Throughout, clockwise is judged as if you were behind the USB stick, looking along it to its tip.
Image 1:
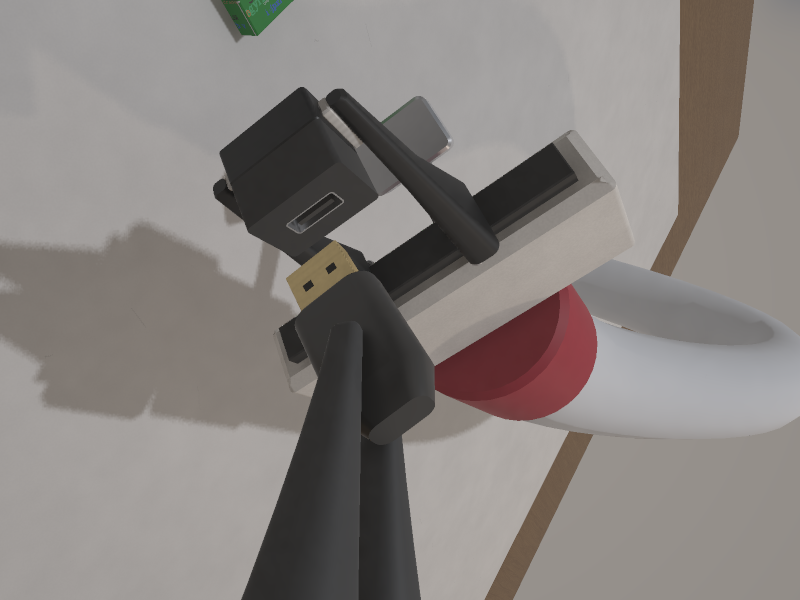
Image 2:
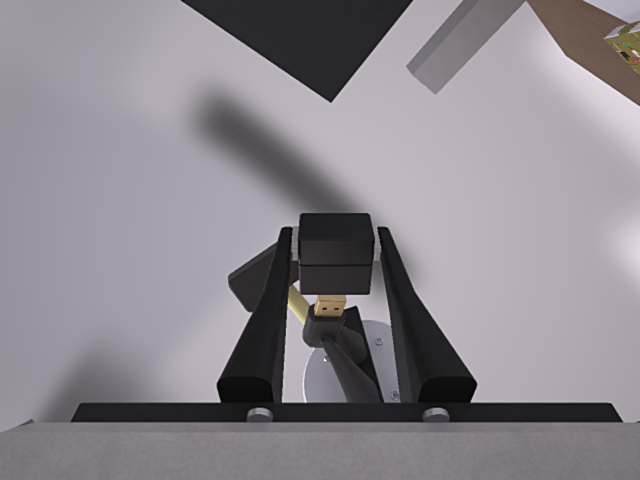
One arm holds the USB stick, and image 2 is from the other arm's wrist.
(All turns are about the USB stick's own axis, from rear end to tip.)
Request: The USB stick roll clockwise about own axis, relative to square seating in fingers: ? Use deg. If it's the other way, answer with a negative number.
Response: -5
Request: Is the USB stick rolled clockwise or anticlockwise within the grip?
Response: anticlockwise
